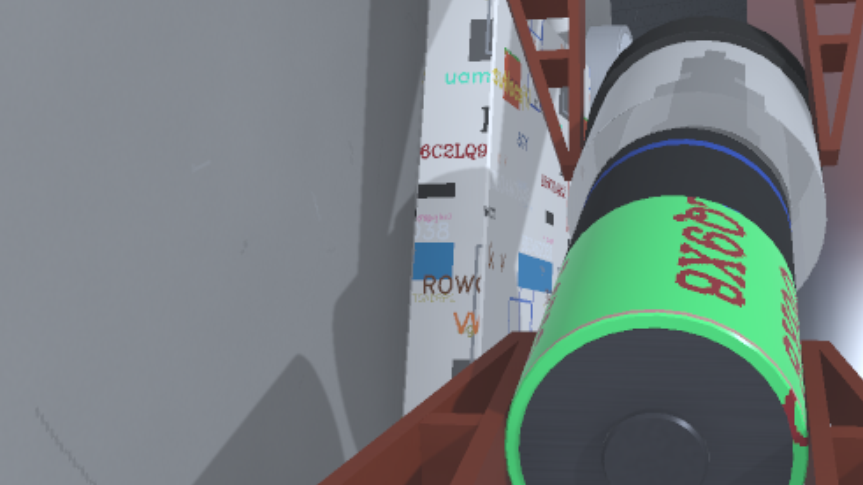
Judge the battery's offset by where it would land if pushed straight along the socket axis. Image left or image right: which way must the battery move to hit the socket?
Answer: Image right
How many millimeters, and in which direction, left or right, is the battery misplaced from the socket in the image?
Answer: 1 mm, left
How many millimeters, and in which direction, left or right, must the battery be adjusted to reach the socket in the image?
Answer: 1 mm, right
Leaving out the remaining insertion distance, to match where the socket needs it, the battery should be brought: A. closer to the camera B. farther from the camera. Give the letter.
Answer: B
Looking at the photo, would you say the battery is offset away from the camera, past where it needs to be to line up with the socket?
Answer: No
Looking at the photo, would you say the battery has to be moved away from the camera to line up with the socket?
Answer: Yes
